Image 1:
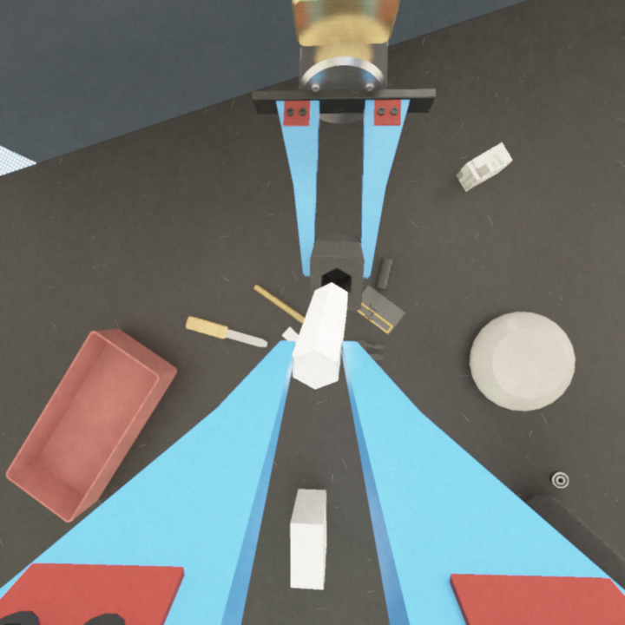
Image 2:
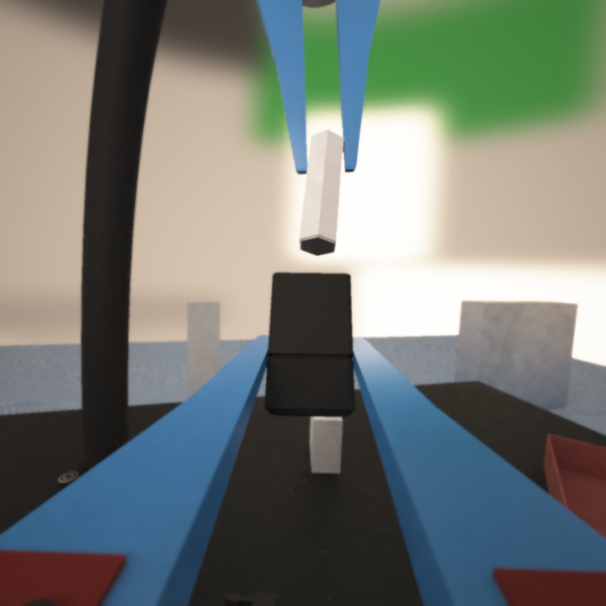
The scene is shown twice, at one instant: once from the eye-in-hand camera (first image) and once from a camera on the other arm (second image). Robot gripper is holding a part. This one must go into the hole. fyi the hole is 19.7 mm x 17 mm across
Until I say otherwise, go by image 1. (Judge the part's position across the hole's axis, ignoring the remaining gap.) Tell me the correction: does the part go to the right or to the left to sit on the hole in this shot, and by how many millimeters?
To the right, 2.4 millimeters
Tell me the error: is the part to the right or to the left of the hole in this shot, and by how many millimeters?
To the left, 2.4 millimeters
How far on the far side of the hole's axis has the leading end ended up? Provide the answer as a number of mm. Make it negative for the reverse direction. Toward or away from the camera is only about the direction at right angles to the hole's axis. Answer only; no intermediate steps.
0.1
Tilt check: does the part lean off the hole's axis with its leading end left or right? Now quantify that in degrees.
right, 4 deg
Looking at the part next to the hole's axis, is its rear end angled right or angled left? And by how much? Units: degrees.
left, 4 deg
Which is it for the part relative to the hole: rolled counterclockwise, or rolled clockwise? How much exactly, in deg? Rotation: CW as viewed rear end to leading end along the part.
0 deg
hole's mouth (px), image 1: [336, 284]
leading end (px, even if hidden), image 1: [331, 299]
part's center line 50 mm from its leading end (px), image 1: [318, 352]
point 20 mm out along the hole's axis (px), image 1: [335, 299]
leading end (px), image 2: [317, 247]
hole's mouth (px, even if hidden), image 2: [311, 289]
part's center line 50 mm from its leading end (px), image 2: [325, 159]
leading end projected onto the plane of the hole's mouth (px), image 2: [317, 289]
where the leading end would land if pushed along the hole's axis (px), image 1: [332, 284]
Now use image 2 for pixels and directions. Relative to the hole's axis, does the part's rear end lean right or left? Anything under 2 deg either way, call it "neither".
right
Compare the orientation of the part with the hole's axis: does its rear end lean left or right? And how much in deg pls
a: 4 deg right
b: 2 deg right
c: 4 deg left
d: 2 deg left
a
